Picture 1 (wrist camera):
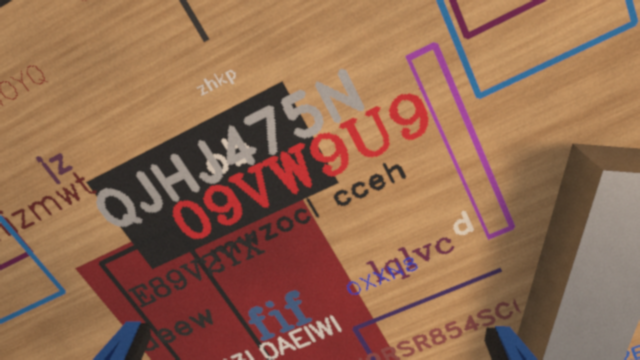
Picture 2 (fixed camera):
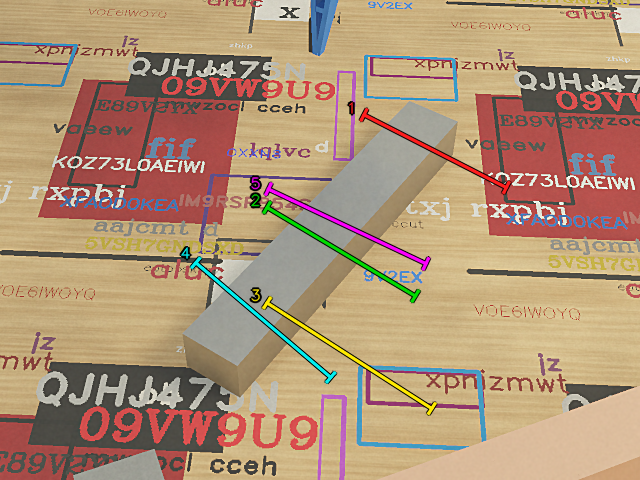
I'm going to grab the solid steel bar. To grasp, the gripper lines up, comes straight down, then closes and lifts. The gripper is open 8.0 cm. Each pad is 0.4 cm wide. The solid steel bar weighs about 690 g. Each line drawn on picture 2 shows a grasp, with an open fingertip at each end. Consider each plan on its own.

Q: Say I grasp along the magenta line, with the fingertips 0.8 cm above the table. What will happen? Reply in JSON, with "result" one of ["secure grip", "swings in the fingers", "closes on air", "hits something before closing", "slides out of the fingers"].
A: {"result": "secure grip"}

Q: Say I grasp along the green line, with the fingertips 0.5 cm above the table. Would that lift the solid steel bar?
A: Yes.
